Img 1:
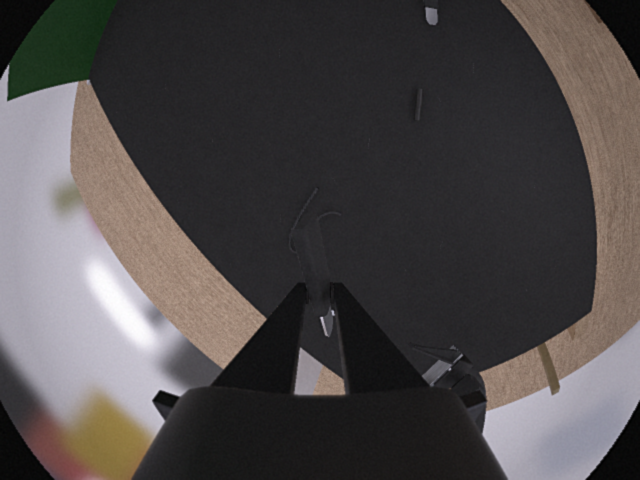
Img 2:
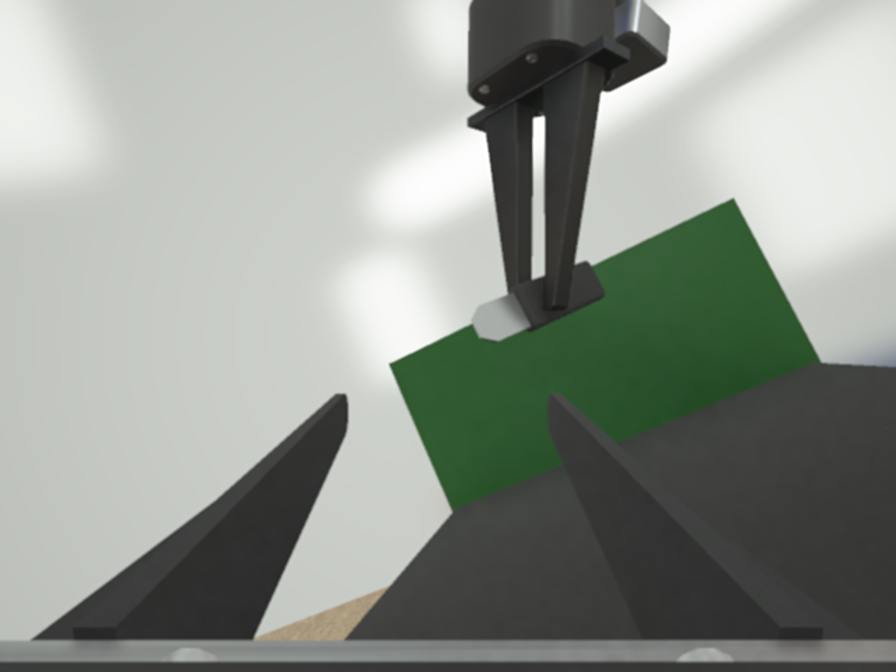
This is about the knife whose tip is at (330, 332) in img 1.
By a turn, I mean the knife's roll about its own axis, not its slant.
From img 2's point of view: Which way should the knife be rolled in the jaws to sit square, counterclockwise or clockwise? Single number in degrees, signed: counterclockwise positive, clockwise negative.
-16
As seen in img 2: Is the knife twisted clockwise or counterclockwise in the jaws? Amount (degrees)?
Counterclockwise, 16 degrees
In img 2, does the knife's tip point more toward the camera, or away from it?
Toward
